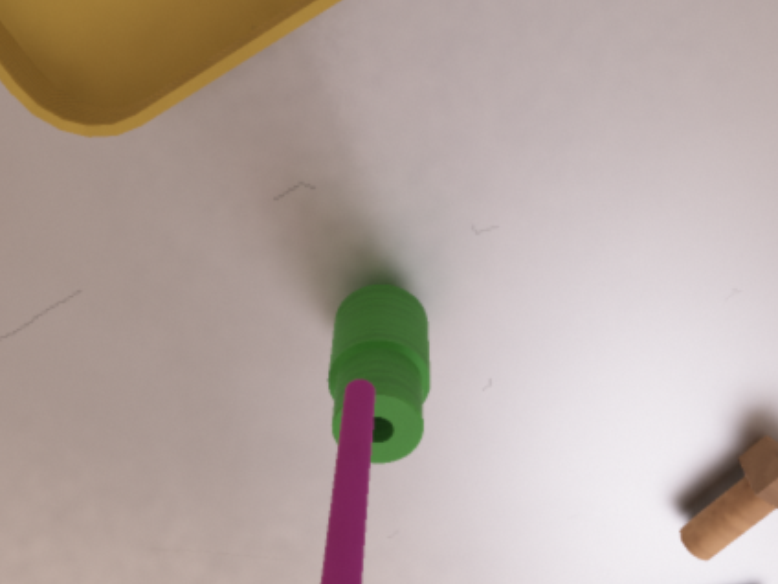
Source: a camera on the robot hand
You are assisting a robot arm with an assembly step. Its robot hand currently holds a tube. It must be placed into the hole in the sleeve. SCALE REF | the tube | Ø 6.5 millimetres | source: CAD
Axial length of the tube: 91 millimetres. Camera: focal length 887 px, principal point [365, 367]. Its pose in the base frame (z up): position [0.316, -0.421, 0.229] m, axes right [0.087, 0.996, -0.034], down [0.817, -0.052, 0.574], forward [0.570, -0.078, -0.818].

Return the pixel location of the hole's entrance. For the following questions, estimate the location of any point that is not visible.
[377, 430]
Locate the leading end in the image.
[360, 392]
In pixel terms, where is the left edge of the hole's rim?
[360, 429]
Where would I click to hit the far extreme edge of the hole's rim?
[376, 442]
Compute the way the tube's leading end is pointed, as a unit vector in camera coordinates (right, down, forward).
[0.05, -0.51, 0.86]
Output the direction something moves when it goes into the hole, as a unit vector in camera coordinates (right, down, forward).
[0.03, -0.57, 0.82]
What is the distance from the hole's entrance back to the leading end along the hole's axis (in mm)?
2 mm
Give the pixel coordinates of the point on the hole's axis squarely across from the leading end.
[377, 436]
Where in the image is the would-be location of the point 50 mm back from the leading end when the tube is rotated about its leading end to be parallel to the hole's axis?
[348, 572]
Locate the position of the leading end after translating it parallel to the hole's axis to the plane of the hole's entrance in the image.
[360, 386]
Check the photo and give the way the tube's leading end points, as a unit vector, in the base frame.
[0.08, 0.01, -1.00]
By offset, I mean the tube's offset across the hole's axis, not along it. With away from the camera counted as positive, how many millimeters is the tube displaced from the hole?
-12 mm
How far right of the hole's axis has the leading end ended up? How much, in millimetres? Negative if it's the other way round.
-4
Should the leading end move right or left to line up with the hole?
Right
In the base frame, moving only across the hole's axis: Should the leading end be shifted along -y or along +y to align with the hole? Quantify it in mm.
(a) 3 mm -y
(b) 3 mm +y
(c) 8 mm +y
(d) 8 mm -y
b
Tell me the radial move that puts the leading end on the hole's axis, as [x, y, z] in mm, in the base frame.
[12.2, 2.7, 0.0]
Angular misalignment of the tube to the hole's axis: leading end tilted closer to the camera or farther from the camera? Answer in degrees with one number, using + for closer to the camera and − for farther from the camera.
-4
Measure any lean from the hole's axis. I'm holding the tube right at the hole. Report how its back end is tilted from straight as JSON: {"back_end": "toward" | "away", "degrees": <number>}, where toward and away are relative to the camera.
{"back_end": "toward", "degrees": 4}
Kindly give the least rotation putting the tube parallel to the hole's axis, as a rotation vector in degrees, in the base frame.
[0, 4, 0]
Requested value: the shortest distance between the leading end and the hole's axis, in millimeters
12 mm
